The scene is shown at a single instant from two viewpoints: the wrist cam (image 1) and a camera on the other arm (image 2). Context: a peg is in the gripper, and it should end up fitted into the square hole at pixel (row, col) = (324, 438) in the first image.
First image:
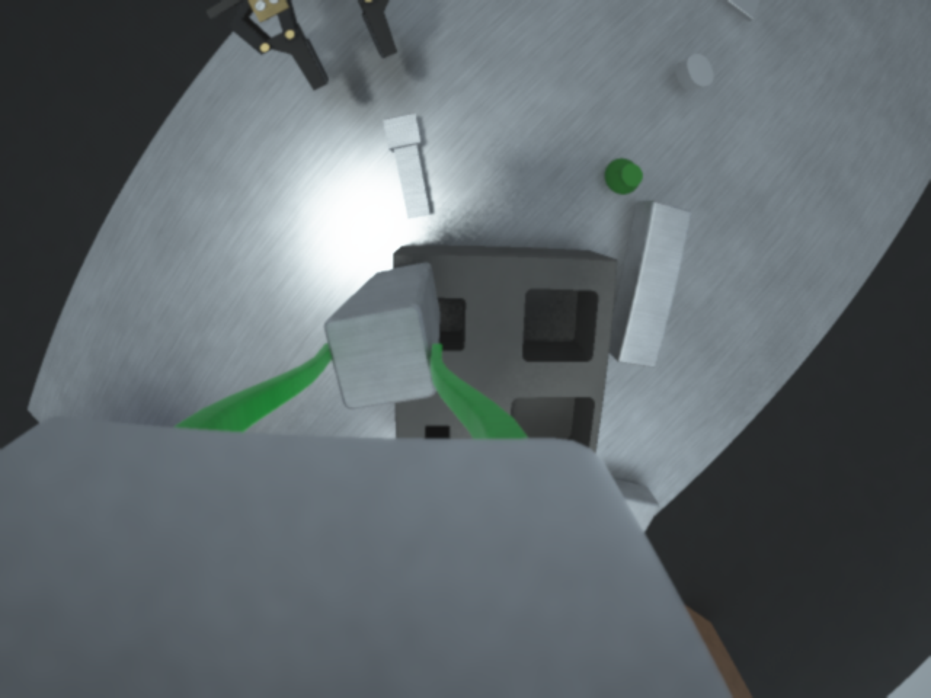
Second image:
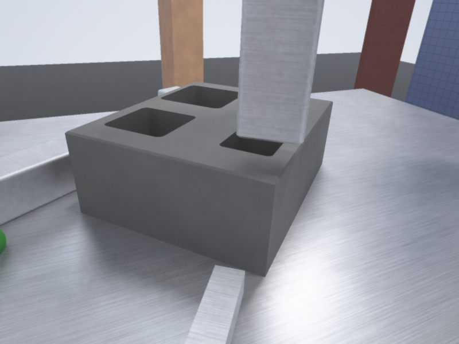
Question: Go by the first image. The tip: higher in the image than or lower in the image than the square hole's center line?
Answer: higher
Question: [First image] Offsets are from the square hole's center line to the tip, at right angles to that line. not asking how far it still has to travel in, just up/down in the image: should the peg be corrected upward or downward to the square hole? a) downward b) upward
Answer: a
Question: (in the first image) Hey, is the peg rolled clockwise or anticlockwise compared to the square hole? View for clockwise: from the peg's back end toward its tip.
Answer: anticlockwise
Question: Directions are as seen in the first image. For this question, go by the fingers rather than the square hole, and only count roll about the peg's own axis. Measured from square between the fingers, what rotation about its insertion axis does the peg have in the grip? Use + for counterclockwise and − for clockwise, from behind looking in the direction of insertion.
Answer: 11°
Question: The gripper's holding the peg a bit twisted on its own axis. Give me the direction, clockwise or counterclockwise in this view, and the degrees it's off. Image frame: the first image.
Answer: Counterclockwise, 11°
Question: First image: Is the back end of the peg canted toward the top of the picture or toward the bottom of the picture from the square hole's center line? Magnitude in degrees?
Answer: 0°
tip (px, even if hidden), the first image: (407, 295)
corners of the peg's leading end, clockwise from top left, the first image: (375, 273), (428, 263), (438, 316), (386, 325)
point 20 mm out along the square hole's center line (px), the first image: (437, 332)
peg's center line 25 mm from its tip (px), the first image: (403, 303)
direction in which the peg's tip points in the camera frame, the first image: [-0.04, -0.29, 0.96]
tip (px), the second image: (272, 130)
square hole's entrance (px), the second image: (254, 141)
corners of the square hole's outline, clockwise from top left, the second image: (217, 145), (239, 128), (288, 137), (271, 157)
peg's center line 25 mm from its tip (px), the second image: (277, 82)
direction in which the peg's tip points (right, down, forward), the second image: [-0.03, 0.88, 0.47]
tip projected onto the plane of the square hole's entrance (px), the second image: (269, 160)
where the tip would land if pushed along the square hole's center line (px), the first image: (409, 289)
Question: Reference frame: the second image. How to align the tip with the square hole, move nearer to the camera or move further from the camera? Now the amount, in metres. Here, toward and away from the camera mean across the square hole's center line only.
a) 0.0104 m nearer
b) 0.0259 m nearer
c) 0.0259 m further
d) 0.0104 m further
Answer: c
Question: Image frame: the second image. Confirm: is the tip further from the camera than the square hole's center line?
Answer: no
